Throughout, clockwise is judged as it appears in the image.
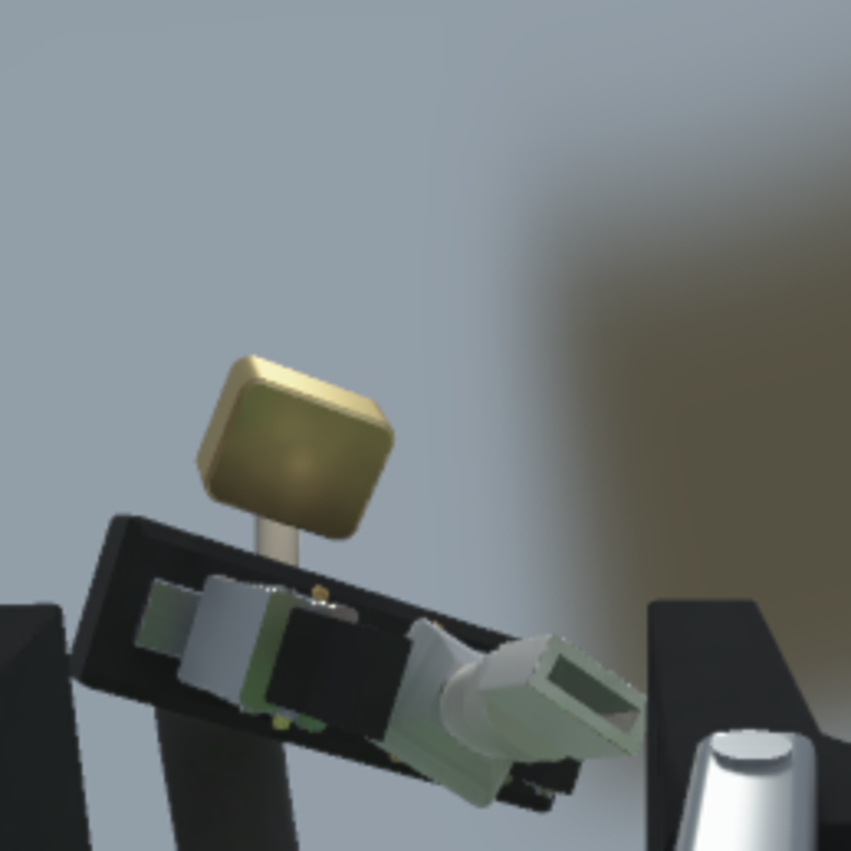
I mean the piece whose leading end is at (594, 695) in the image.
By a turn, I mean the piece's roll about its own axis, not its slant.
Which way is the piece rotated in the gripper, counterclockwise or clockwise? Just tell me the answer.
clockwise
